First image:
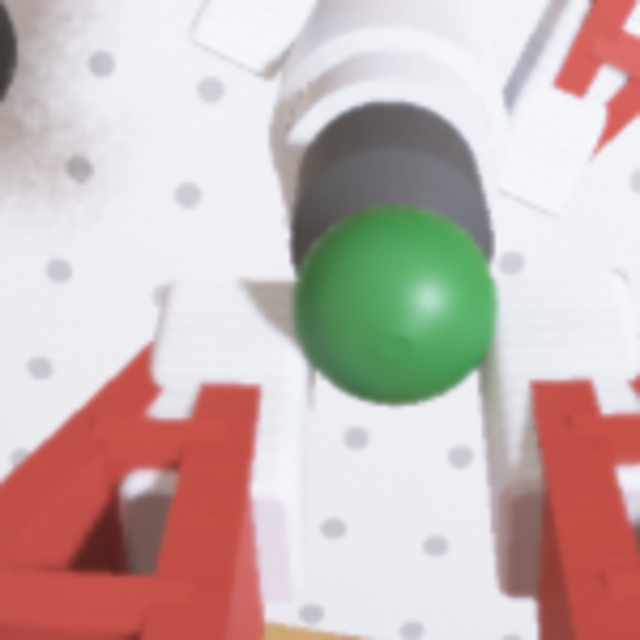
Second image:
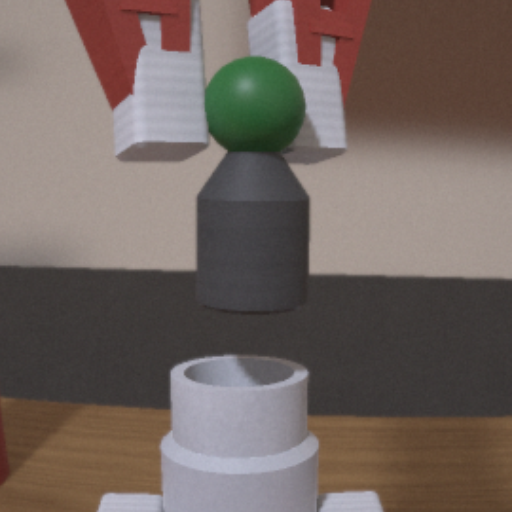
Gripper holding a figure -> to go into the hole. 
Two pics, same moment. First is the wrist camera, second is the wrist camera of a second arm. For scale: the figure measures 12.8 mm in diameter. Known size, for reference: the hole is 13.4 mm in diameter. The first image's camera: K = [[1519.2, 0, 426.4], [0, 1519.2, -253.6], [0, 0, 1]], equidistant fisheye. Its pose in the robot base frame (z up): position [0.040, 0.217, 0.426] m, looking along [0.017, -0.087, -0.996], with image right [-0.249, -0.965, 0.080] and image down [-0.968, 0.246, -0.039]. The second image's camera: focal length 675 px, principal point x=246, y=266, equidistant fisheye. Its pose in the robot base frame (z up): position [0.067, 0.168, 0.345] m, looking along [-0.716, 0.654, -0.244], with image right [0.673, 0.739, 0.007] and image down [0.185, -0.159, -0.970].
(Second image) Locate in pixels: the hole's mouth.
x=239, y=371
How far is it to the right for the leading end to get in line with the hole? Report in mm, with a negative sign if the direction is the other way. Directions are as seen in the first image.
0.0
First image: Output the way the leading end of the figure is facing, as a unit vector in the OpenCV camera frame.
[-0.04, -0.03, 1.00]
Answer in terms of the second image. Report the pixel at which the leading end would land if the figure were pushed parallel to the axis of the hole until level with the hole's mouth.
x=252, y=378
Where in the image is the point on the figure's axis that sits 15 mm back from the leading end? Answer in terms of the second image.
x=253, y=170
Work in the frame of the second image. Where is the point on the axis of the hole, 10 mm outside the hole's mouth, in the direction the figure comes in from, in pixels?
x=238, y=290
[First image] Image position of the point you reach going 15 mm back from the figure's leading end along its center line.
x=392, y=261
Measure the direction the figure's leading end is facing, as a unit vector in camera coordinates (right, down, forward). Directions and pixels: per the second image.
[-0.01, 0.99, 0.17]
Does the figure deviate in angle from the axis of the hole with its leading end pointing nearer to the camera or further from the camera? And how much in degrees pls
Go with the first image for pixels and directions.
3 degrees further
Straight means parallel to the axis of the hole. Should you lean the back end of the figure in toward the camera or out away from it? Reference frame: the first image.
away
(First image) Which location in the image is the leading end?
x=388, y=185
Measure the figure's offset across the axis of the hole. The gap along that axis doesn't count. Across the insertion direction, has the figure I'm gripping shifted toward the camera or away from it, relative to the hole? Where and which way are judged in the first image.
It has shifted toward the camera.
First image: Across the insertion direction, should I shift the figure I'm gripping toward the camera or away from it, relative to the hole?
I should shift it away from the camera.
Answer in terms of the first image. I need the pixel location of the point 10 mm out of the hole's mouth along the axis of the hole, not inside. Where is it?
x=389, y=234
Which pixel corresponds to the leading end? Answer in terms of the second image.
x=252, y=302
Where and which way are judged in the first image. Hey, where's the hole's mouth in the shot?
x=389, y=182
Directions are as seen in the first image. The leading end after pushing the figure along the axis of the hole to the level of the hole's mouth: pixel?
x=388, y=141
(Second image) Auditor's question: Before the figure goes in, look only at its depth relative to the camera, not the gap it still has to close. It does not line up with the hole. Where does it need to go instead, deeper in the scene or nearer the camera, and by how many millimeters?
Deeper in the scene, 2.9 mm
